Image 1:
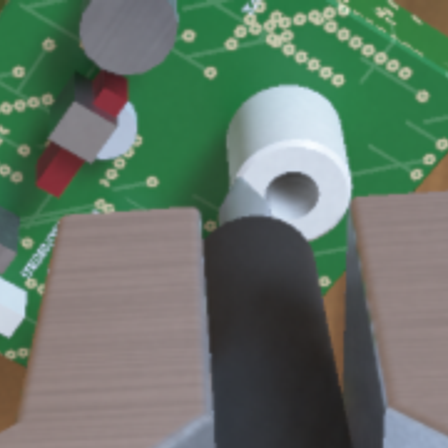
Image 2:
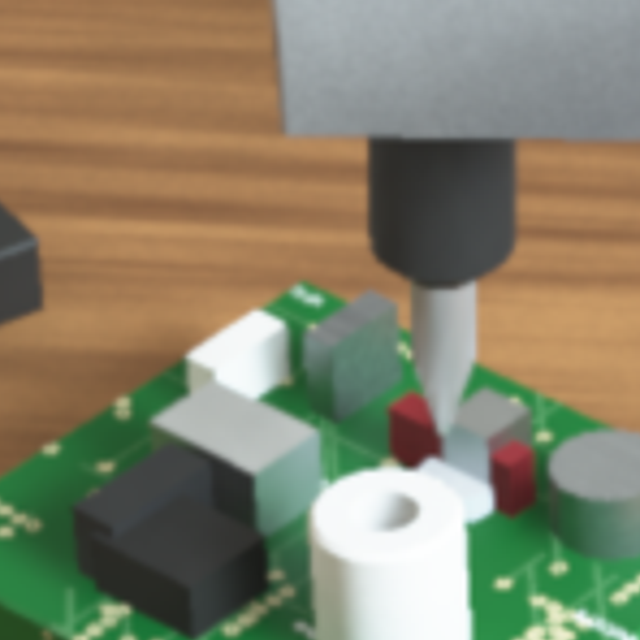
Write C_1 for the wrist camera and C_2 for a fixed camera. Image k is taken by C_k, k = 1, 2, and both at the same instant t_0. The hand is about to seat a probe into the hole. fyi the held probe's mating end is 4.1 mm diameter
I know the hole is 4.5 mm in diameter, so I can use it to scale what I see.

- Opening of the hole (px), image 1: [291, 195]
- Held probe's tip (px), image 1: [239, 180]
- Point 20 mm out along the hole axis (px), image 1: [310, 330]
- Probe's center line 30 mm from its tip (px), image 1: [269, 382]
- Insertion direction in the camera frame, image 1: [0.07, -0.65, 0.75]
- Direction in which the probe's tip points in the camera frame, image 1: [0.06, -0.62, 0.78]
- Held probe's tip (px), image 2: [443, 432]
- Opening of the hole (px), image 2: [385, 511]
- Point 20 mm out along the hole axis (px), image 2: [369, 244]
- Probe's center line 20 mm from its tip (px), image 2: [441, 169]
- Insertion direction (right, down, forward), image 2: [0.05, 0.87, 0.50]
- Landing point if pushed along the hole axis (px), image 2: [445, 471]
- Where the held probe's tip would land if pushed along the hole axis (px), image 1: [237, 162]

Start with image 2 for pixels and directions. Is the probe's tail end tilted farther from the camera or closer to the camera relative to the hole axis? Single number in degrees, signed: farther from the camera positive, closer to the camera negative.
-1.4

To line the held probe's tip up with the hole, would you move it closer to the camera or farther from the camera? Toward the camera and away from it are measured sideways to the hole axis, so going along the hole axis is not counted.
Closer

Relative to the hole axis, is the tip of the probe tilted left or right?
Left

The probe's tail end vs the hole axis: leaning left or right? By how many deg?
Right, 2.2°
